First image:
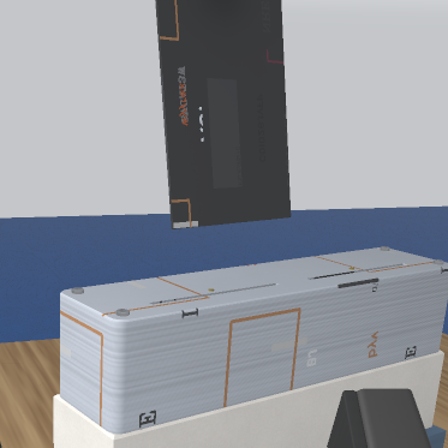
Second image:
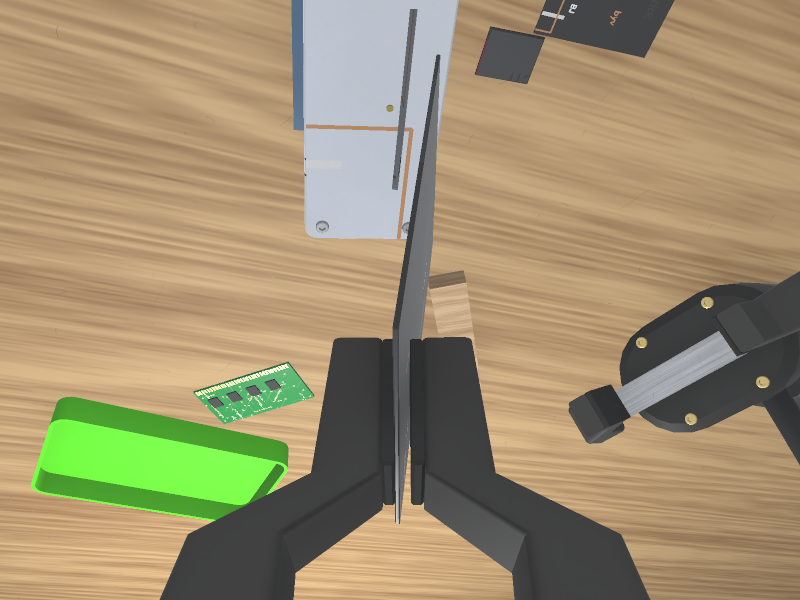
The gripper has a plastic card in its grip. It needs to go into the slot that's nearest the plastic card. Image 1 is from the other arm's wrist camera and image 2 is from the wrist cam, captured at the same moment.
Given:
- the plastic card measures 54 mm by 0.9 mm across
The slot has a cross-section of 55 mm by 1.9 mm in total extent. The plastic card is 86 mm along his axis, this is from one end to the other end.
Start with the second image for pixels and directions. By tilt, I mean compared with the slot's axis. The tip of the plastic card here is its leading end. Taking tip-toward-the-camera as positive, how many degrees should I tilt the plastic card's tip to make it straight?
3.2 degrees
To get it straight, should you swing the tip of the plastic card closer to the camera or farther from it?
closer
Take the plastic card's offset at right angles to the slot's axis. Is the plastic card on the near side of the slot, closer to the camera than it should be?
No
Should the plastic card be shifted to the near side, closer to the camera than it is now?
Yes
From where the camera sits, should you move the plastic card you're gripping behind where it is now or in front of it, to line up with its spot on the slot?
In front
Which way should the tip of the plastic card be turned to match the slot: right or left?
Left
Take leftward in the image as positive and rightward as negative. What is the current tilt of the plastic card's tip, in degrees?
-11.0°
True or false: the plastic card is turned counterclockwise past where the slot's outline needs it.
True
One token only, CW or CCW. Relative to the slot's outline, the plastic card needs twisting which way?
CW
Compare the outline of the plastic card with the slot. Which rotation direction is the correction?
Clockwise
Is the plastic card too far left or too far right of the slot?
right
